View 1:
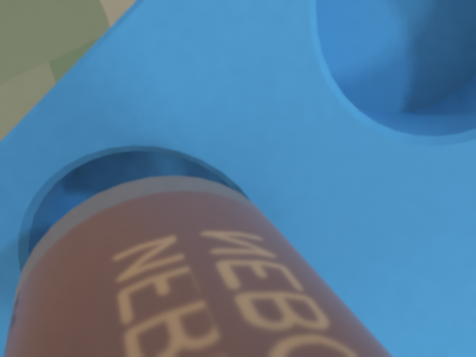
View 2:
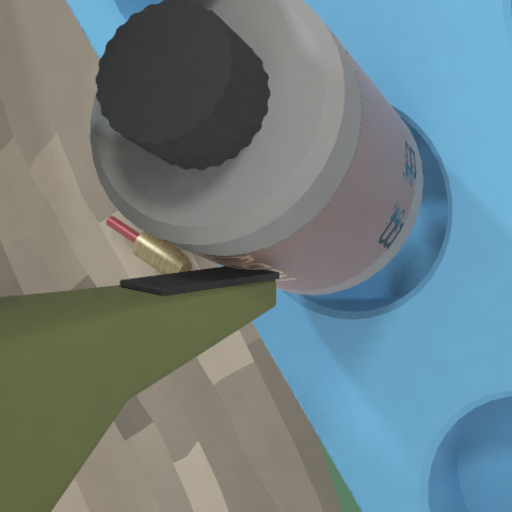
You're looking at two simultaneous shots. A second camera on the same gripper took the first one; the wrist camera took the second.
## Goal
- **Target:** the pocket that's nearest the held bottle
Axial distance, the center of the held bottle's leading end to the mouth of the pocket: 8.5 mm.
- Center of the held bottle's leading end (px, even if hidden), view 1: (159,290)
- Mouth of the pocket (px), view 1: (146,265)
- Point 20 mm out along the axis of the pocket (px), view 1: (119,353)
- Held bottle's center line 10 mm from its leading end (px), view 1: (174,336)
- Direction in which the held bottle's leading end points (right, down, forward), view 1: [-0.34, -0.37, 0.86]
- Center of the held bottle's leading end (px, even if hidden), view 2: (319,189)
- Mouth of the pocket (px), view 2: (342,206)
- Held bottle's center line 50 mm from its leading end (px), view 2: (195,94)
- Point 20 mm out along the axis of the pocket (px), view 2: (294,214)
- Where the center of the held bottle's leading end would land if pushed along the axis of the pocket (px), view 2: (339,186)
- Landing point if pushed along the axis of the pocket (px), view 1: (166,259)
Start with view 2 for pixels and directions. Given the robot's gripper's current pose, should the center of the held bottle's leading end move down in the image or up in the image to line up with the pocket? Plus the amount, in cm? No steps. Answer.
Down, 0.4 cm
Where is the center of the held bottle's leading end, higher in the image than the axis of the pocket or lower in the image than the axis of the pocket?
Higher
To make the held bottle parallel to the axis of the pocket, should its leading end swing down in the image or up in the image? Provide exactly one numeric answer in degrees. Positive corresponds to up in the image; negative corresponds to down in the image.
16
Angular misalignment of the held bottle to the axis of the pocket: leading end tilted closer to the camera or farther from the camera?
Farther
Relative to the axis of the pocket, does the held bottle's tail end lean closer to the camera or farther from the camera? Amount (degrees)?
Closer, 8°
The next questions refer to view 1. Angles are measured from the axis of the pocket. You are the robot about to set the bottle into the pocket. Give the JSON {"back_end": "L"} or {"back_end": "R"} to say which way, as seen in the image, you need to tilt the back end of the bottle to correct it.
{"back_end": "L"}
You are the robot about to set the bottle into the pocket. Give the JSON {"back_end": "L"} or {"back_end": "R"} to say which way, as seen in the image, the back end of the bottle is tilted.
{"back_end": "R"}
